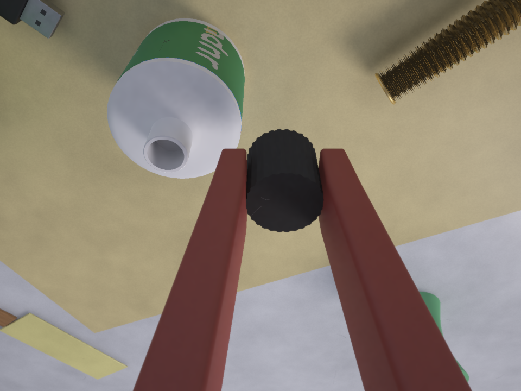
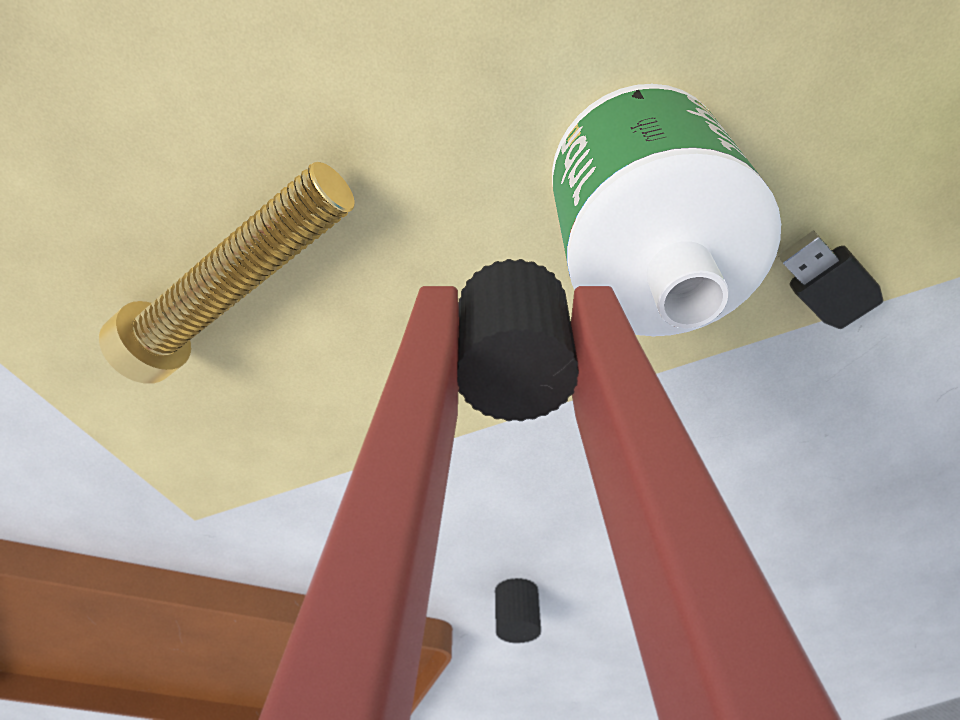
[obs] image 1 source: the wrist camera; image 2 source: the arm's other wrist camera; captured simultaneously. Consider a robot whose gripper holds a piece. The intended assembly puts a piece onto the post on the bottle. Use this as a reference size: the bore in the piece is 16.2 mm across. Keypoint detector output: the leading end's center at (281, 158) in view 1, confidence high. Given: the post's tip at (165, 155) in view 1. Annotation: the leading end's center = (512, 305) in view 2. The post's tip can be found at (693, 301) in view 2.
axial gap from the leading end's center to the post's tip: 0.2 cm
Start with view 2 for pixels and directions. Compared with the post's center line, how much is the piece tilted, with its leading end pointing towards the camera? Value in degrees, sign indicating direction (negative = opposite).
0
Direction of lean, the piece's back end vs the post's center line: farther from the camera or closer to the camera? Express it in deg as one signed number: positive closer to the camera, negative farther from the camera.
0
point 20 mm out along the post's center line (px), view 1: (153, 194)
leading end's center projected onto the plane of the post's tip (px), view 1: (281, 155)
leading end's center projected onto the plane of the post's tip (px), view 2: (512, 300)
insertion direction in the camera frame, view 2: [0.00, -0.65, 0.76]
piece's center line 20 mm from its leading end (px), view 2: (516, 369)
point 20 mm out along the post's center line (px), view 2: (721, 364)
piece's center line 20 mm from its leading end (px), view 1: (284, 199)
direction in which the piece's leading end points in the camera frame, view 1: [0.00, -0.64, 0.77]
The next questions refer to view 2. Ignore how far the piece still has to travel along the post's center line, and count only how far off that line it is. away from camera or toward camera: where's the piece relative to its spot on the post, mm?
toward camera, 12 mm
